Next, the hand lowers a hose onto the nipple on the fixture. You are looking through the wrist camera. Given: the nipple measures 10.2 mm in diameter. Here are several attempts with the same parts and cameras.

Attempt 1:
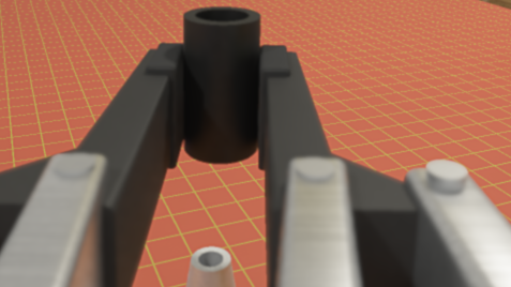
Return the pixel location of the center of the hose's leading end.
(221, 147)
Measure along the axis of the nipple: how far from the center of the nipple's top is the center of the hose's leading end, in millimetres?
20 mm

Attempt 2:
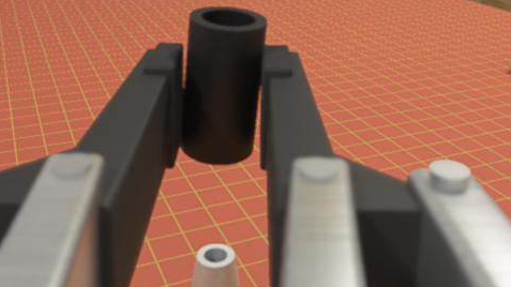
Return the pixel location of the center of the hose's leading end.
(216, 146)
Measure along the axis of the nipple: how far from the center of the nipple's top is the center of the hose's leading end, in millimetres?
24 mm

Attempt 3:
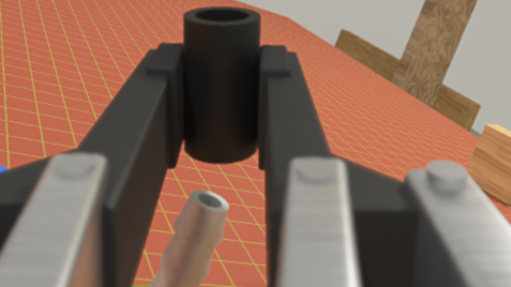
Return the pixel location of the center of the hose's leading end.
(221, 147)
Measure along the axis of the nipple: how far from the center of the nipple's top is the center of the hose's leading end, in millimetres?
9 mm
